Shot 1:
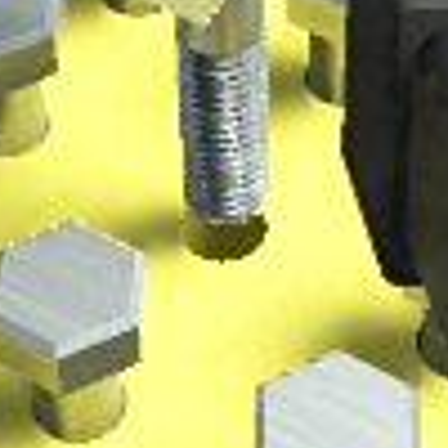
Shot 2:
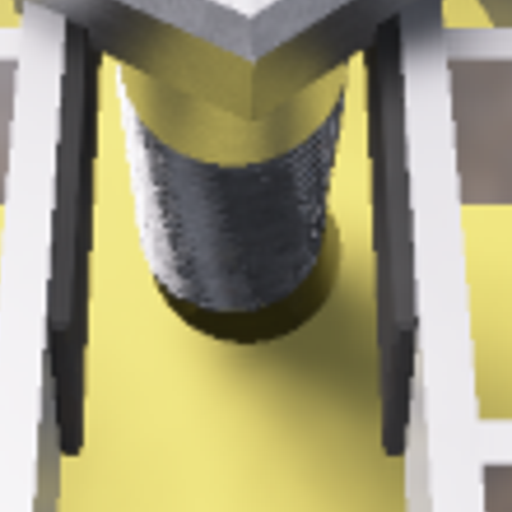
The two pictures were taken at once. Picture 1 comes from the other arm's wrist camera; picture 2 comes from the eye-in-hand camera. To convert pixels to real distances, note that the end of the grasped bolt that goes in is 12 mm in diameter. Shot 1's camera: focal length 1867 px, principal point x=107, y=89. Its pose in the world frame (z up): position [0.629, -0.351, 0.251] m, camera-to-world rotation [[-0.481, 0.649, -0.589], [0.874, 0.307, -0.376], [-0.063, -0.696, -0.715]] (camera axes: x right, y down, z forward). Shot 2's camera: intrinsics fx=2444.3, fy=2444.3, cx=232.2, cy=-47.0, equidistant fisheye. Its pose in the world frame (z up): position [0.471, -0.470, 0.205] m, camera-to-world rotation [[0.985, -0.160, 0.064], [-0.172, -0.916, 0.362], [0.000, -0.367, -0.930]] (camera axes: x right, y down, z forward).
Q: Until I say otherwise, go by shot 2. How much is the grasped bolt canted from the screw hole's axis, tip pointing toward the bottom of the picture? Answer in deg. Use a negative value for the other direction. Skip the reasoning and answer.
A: 0
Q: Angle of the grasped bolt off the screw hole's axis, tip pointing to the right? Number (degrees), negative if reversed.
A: 0
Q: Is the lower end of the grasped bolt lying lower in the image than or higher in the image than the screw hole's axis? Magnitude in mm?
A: 0 mm
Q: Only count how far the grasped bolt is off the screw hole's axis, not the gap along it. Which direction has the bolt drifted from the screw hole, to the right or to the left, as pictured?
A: It has drifted to the left.
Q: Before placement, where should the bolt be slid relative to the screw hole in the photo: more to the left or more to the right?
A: It should be slid more to the right.
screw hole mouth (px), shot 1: x=223, y=228
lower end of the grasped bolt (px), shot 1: x=225, y=194
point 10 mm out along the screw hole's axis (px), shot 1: x=221, y=181
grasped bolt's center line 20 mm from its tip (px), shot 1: x=223, y=93
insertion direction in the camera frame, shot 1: [0.06, 0.70, 0.72]
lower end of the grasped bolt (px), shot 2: x=232, y=224
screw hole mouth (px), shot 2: x=245, y=250
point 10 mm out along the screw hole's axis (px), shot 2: x=246, y=209
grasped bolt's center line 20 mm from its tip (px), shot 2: x=232, y=130
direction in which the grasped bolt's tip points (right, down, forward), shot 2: [0.00, 0.37, 0.93]
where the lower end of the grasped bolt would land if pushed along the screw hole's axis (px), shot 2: x=232, y=250
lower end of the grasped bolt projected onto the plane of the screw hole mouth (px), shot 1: x=226, y=224
